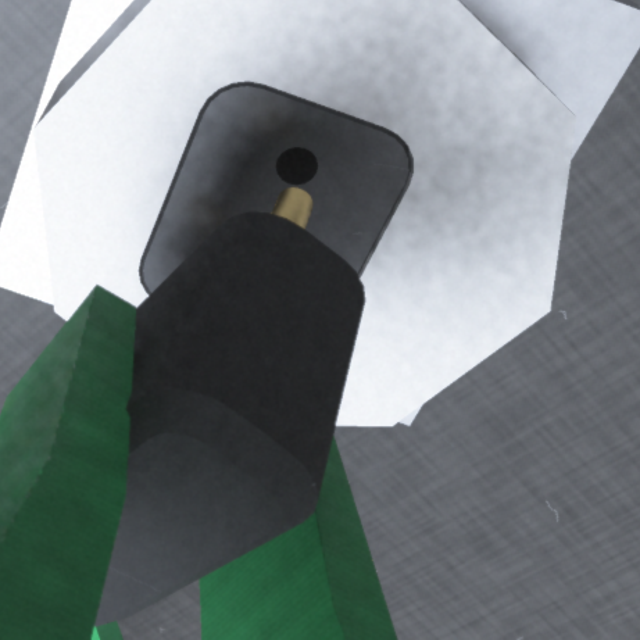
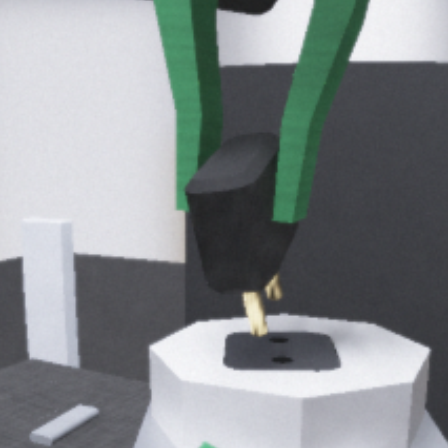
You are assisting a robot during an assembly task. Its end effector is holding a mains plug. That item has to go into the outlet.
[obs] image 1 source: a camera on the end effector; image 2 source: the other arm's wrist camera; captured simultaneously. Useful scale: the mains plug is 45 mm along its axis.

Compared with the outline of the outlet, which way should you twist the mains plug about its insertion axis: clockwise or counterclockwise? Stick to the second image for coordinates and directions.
Twist it counterclockwise.

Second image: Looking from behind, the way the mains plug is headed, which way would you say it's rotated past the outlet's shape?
Clockwise.

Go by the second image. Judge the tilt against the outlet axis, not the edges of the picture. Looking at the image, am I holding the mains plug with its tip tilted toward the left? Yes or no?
No

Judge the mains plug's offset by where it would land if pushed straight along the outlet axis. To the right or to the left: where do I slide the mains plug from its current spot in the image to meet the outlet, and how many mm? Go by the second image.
To the right, 3.5 mm

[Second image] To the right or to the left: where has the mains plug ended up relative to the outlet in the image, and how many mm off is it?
To the left, 3.5 mm

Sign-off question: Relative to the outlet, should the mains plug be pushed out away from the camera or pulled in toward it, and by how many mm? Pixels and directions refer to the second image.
In toward the camera, 1.2 mm

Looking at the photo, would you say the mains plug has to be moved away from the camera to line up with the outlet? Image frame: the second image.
No

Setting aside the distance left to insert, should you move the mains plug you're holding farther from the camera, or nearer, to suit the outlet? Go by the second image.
Nearer

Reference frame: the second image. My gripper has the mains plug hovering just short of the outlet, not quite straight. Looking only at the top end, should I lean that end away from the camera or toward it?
Away from the camera.

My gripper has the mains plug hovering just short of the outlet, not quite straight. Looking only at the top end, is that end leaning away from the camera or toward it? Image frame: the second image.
Toward the camera.
